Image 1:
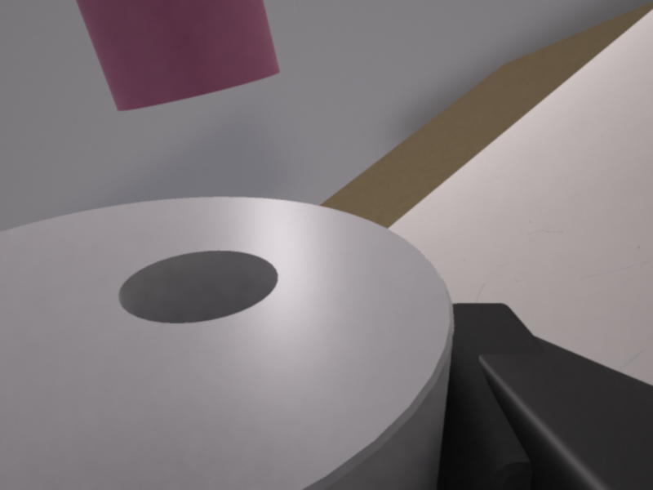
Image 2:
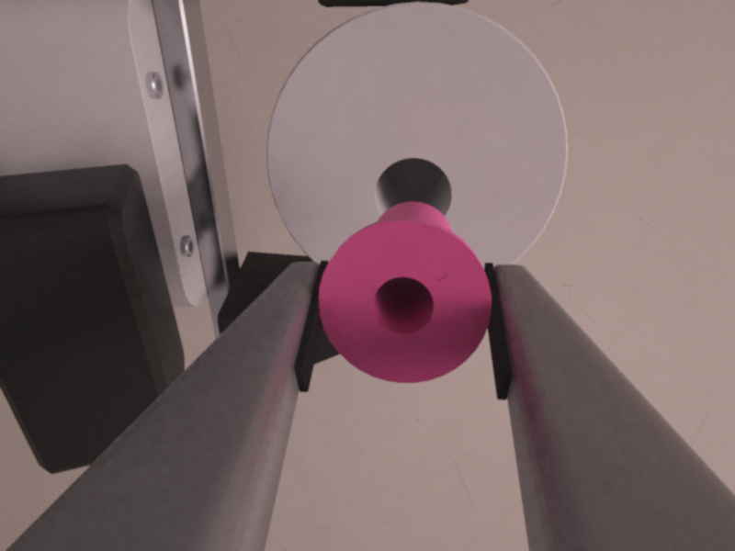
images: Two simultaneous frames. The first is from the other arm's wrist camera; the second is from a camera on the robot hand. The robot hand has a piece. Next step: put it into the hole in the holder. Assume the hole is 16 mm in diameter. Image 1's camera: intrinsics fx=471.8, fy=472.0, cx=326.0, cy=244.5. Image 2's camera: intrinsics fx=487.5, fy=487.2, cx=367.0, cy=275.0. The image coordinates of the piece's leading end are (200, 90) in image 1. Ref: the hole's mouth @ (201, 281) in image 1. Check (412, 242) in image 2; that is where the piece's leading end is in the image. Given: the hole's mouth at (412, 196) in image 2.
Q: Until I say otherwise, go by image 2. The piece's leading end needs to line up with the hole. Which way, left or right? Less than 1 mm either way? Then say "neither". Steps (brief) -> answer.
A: Leading end at (412, 242), hole at (412, 196)
Gap along the axis ≈ 19.0 mm
Pushed straight in, it lands at (413, 206)
Its miss has a component of 0.9 px right
Scale that way ≈ 4.8 px/mm
Offset = 0.9 / 4.8 = 0.2 mm
Answer: neither
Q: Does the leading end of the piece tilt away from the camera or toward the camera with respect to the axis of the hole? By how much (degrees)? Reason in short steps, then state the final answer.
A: If it were straight, the piece would be seen about 24° from end-on
It's seen about 13° from end-on
Its back end leans 24 - 13 = 11° toward the camera, so its leading end points away from the camera
Answer: 11 deg away
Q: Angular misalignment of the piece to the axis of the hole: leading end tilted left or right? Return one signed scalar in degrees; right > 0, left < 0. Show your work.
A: Leading end at (412, 242)
30 mm back along its center line: (404, 299)
If it were straight, that would be at (408, 341)
The difference has a component of 5.6 px left
At about 8.38 px/mm, that's 5.6 / 8.38 = 0.7 mm
Its back end leans asin(0.7 / 30) = 1° that way, so its leading end points right
Answer: 1
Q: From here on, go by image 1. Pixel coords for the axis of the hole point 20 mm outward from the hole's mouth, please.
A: (174, 78)
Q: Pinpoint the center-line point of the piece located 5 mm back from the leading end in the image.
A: (182, 29)
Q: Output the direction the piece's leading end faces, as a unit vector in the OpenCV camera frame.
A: [0.20, 0.89, 0.40]
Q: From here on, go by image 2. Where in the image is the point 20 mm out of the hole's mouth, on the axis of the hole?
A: (411, 233)
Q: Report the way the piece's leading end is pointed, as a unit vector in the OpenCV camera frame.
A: [0.12, -0.29, 0.95]
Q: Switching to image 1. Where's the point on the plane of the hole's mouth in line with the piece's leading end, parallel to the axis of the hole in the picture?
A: (222, 280)
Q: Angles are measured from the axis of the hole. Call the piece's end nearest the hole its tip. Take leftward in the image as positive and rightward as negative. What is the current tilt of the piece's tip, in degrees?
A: -11°
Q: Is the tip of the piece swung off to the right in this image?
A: Yes.
